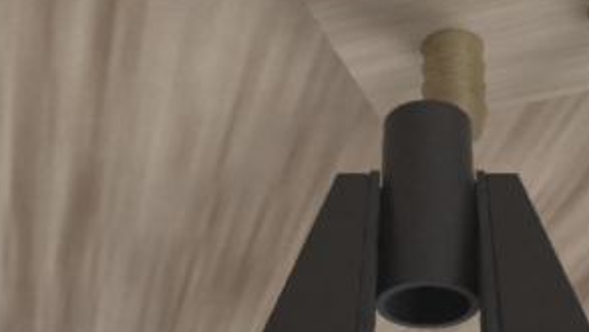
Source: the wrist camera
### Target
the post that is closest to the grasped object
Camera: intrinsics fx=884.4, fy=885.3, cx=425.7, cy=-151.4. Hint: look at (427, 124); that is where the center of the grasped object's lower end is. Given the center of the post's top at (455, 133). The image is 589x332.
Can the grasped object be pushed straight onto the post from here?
Not yet. Shift the grasped object 4.0 mm right and 3.5 mm away from the camera. Then slide it straight on.
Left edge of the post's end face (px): (428, 133)
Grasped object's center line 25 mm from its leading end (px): (427, 303)
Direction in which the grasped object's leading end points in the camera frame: [0.00, -0.63, 0.78]
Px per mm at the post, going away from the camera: 3.9
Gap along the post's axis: 0.8 mm
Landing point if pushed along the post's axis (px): (427, 119)
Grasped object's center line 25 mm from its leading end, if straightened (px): (427, 303)
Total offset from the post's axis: 5.3 mm
